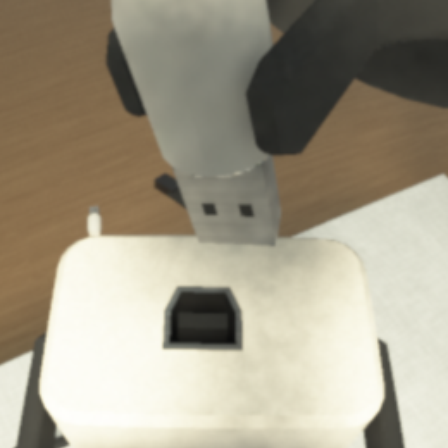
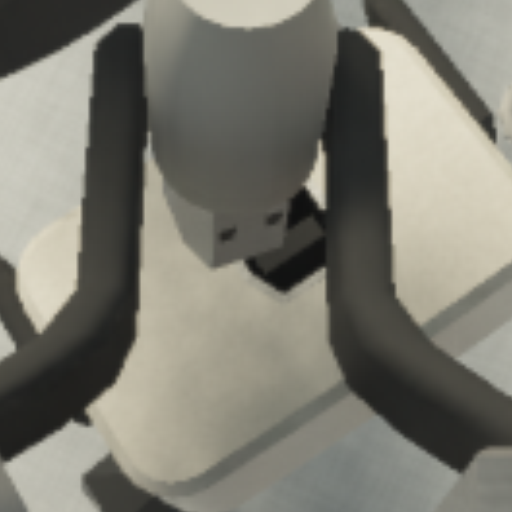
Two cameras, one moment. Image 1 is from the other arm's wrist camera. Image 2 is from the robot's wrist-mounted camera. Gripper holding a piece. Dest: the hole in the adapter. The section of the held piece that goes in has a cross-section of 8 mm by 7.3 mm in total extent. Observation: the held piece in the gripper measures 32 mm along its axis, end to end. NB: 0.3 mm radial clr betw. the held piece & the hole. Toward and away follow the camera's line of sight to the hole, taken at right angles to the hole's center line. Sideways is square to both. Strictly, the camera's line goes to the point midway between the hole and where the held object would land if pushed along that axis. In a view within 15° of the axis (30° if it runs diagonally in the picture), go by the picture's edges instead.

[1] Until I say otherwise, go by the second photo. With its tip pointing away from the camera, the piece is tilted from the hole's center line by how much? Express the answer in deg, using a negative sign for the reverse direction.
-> -2.6
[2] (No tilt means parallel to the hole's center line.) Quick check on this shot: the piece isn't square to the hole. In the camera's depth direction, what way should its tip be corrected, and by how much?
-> Away from the camera, 2.6°
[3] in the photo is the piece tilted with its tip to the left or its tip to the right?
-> left
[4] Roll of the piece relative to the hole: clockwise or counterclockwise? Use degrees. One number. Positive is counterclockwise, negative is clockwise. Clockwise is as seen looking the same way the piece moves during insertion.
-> -11.0
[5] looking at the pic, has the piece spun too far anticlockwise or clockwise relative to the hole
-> clockwise
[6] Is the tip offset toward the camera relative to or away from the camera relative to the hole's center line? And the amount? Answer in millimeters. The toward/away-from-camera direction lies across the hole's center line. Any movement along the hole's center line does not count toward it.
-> toward, 3 mm
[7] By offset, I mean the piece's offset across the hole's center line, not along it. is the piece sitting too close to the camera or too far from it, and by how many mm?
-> too close to the camera, 3 mm
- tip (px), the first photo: (242, 217)
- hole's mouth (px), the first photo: (203, 317)
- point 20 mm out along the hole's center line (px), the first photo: (204, 217)
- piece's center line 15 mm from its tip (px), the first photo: (216, 109)
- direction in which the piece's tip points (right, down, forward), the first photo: [0.22, 0.47, 0.85]
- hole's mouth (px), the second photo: (287, 241)
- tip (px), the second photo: (229, 217)
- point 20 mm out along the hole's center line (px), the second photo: (257, 161)
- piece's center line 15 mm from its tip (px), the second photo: (235, 118)
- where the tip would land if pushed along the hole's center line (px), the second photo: (260, 282)
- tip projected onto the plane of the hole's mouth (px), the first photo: (233, 306)
